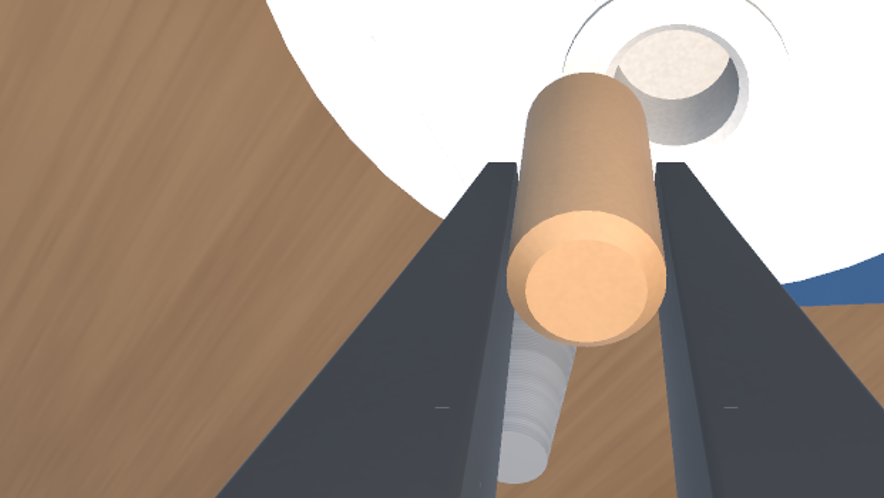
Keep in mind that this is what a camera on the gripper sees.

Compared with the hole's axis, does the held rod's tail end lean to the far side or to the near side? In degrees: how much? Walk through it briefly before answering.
If it were straight, the held rod would be seen about 27° from end-on
It's seen about 23° from end-on
Its tail end leans 27 - 23 = 4° to the near side, so its leading end points to the far side
So: near side, 4 degrees
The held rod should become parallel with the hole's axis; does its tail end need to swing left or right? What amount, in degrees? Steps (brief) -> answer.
Leading end at (586, 123)
30 mm back along its center line: (586, 235)
If it were straight, that would be at (572, 250)
The difference has a component of 14.3 px right
At about 9.35 px/mm, that's 14.3 / 9.35 = 1.5 mm
Its tail end leans asin(1.5 / 30) = 3° that way, so its leading end points left
So: left, 3 degrees
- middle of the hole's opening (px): (675, 94)
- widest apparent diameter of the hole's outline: 128 px
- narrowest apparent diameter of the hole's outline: 116 px
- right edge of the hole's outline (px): (739, 95)
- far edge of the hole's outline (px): (672, 150)
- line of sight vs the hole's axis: 25 degrees
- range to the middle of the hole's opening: 13.4 cm
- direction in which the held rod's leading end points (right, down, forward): [0.00, -0.50, 0.86]
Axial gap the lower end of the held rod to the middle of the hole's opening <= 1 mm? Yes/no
no
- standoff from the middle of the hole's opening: 3.5 mm
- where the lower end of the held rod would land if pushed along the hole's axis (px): (587, 112)
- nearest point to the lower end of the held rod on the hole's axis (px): (676, 105)
